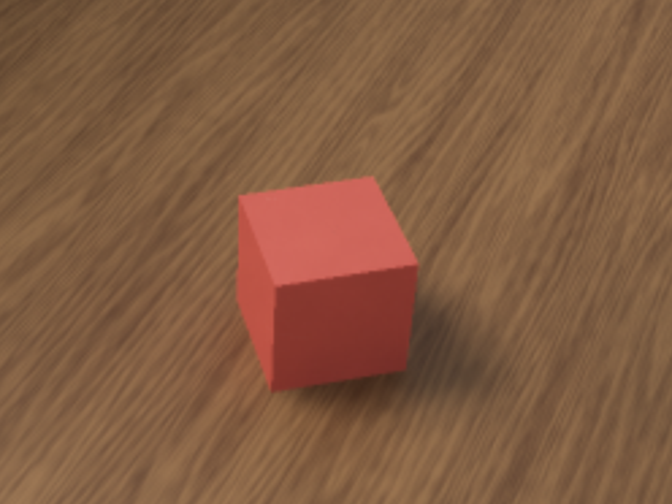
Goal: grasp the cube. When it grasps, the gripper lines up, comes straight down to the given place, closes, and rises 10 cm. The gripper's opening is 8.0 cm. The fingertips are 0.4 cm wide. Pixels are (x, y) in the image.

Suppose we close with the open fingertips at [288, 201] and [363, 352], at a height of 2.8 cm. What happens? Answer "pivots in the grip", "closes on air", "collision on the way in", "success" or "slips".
success
